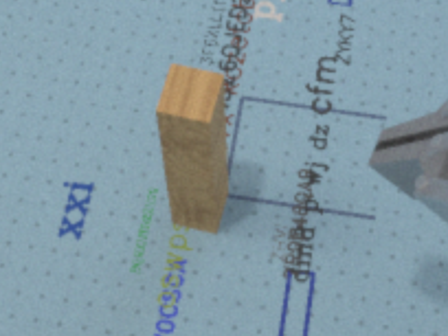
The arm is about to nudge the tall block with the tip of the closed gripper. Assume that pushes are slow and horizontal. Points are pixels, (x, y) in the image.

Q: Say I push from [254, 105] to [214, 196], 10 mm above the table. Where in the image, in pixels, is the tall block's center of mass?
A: [195, 155]

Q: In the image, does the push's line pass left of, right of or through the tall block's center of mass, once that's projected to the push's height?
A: Right of it

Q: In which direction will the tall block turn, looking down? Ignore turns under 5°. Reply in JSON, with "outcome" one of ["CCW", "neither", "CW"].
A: {"outcome": "CW"}
